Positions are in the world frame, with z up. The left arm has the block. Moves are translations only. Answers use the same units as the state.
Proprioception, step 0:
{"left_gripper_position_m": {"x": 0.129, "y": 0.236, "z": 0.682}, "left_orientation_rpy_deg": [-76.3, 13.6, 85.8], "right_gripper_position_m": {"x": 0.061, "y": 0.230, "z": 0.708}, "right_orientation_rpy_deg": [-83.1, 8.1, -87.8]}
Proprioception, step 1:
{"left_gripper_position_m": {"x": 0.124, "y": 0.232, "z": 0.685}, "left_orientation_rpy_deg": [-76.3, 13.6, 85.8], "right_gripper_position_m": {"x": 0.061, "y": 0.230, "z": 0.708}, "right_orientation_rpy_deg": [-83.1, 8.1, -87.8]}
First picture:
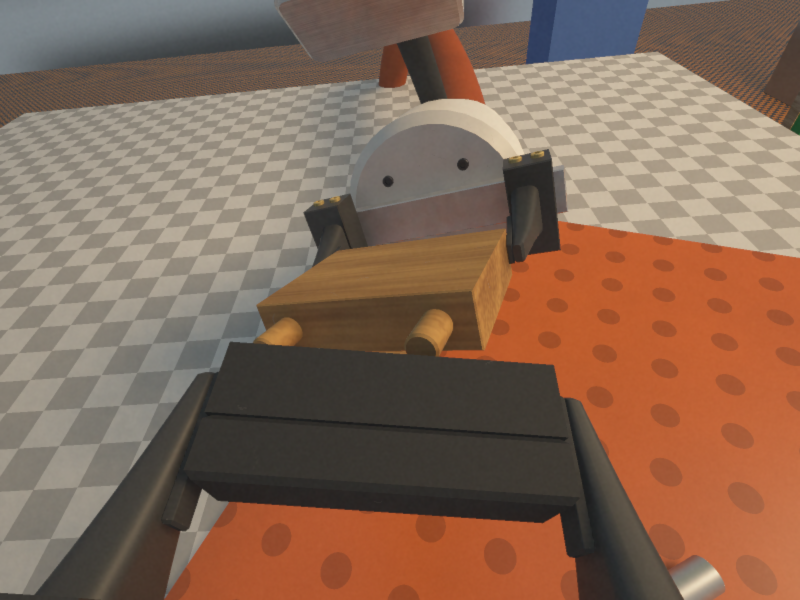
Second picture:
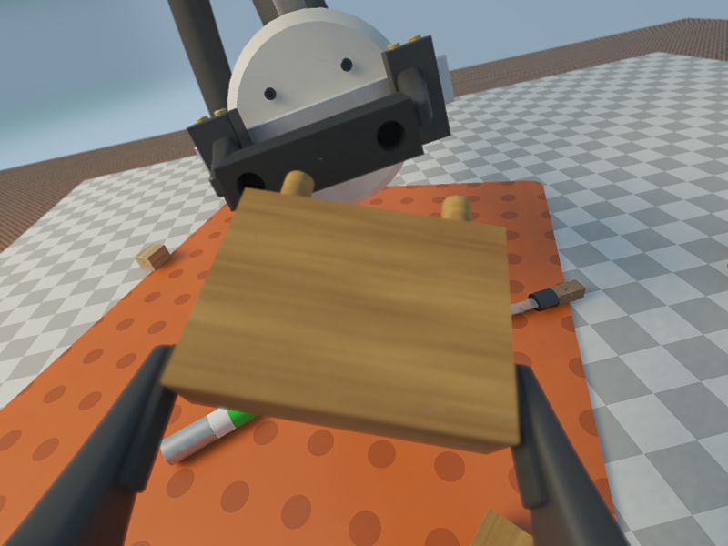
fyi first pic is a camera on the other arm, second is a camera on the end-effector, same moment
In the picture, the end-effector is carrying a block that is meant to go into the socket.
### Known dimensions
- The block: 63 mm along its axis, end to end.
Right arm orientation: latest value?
[-83.1, 8.1, -87.8]
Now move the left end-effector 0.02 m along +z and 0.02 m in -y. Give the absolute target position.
{"x": 0.124, "y": 0.212, "z": 0.705}
